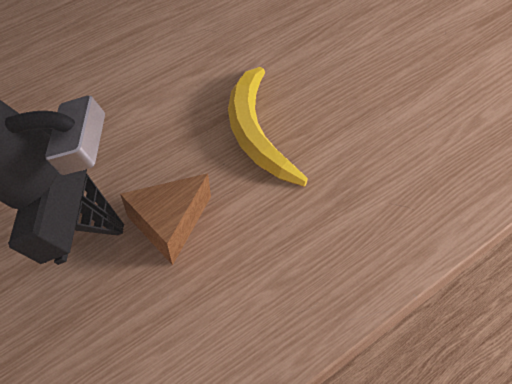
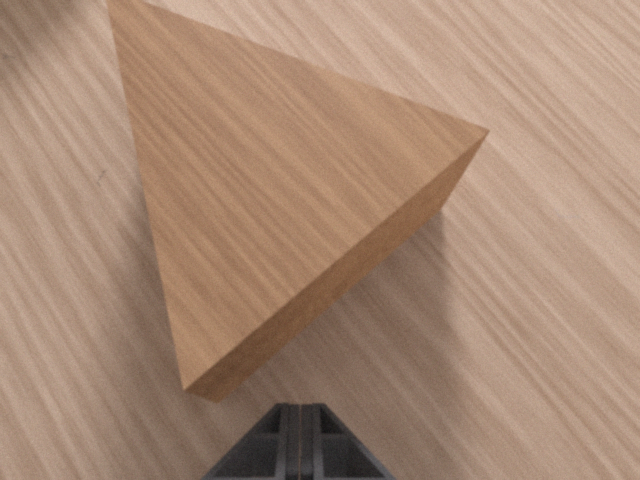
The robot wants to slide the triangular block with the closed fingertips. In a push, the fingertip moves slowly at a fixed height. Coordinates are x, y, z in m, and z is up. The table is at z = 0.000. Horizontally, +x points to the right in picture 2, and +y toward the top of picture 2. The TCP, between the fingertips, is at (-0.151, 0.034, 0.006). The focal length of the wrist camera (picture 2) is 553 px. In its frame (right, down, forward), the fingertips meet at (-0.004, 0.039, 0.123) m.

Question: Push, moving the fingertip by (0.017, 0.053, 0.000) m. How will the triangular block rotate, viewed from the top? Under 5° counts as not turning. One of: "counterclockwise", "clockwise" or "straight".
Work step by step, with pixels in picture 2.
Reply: The push goes from (300, 417) to (371, 201).
In picture 2, it goes mostly up.
The center of mass is at (265, 194). Projected to the push's height, it's at (268, 217).
The push's line passes right of the center of mass.
Pushing up, right of the center of mass, turns it counterclockwise.
Answer: counterclockwise
